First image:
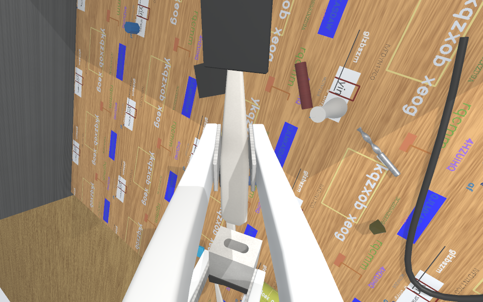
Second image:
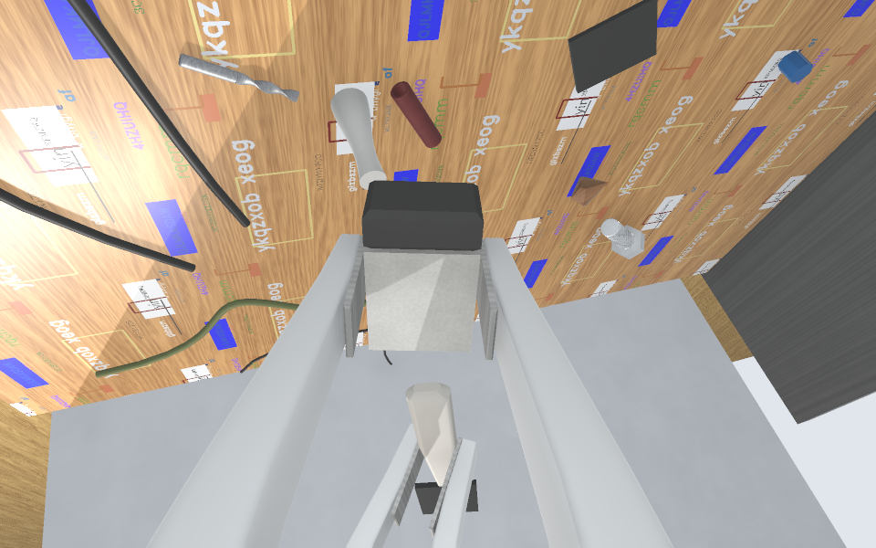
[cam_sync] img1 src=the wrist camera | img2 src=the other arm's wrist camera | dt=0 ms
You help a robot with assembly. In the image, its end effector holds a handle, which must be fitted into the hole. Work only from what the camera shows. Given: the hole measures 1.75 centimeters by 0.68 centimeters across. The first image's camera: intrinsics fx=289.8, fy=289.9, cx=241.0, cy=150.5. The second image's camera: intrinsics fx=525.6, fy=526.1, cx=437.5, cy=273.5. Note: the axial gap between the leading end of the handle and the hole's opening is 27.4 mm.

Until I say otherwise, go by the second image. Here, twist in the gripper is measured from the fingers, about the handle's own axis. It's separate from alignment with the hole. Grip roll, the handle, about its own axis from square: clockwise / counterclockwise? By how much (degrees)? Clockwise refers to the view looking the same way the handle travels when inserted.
clockwise, 21°
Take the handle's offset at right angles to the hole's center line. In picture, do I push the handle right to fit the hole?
No
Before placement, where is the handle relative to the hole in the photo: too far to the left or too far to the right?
It's too far to the right.
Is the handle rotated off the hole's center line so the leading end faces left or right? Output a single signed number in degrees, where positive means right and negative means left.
-7
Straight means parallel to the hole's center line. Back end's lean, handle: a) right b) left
a
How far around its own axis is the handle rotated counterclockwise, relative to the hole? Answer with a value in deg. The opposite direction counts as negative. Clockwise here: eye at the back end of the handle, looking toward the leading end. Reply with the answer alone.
-1
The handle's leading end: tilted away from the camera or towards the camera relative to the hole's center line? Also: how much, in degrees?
towards, 12°
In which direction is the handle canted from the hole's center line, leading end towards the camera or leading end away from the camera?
towards
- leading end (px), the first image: x=234, y=222
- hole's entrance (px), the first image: x=236, y=245
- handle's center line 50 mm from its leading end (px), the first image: x=234, y=151
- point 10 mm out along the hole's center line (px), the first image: x=236, y=238
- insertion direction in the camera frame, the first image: [-0.06, 0.72, 0.69]
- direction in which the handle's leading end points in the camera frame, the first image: [-0.02, 0.86, 0.51]
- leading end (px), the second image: x=427, y=386
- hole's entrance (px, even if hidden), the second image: x=420, y=328
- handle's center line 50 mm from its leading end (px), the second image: x=438, y=446
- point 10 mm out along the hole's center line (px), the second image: x=419, y=350
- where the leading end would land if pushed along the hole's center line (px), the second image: x=429, y=329
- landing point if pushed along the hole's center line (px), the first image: x=232, y=244
